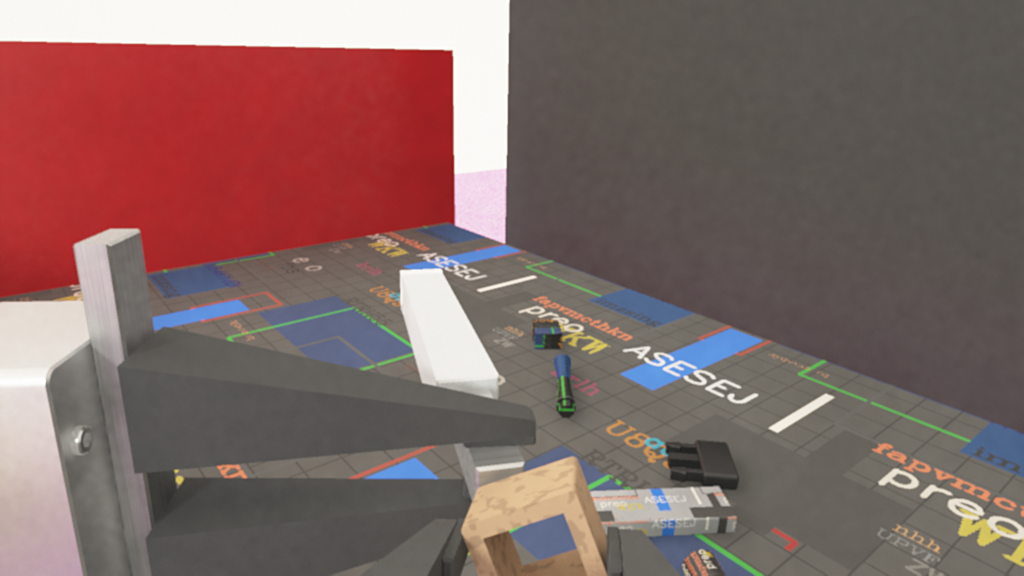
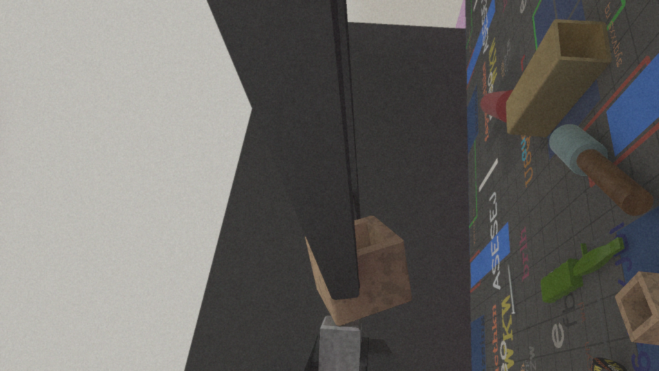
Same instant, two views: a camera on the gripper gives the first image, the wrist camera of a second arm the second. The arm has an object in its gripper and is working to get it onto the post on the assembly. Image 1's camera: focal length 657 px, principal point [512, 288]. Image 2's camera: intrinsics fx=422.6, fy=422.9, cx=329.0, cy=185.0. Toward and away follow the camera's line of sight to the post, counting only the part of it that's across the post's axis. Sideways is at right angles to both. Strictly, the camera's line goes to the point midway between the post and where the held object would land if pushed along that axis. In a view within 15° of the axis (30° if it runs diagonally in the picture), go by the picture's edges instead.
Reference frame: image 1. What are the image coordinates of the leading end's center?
[544, 520]

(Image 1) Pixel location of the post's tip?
[500, 488]

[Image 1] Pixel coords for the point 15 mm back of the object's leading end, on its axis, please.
[539, 559]

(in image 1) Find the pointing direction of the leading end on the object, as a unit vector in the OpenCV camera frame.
[0.11, -0.10, 0.99]

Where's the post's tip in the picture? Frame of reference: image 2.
[341, 321]

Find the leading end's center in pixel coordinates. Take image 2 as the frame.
[361, 293]

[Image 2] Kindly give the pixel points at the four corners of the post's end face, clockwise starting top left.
[327, 315], [359, 317], [358, 327], [323, 325]

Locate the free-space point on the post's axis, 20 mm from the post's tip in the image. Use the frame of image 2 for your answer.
[344, 244]

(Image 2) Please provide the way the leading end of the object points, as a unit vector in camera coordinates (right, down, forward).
[0.19, 0.94, 0.30]

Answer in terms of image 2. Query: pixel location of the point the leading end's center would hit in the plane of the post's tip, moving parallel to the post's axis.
[360, 314]

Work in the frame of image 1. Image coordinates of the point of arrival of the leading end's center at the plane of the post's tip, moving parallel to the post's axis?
[536, 503]

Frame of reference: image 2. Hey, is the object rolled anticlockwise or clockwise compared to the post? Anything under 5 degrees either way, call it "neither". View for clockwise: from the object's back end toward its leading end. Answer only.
anticlockwise

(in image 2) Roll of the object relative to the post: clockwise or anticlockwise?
anticlockwise

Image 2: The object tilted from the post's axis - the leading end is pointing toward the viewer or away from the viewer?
away

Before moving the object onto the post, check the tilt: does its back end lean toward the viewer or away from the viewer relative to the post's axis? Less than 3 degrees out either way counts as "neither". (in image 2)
toward

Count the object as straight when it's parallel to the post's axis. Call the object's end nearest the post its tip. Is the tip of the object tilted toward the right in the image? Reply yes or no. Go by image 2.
yes

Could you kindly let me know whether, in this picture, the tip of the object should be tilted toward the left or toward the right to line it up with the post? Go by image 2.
The tip should be tilted toward the left.

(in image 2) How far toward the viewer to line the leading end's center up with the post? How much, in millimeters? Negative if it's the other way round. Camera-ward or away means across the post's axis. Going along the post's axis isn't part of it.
+7.3

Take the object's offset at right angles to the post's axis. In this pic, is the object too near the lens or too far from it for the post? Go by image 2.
Too far

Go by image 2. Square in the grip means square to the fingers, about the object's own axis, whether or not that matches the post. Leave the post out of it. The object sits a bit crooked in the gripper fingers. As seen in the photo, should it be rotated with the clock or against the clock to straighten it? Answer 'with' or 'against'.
with

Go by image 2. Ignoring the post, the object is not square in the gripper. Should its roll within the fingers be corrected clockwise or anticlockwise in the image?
Clockwise

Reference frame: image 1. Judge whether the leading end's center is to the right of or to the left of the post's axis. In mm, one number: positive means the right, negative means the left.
+5.3

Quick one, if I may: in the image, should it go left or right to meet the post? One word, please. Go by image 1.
left
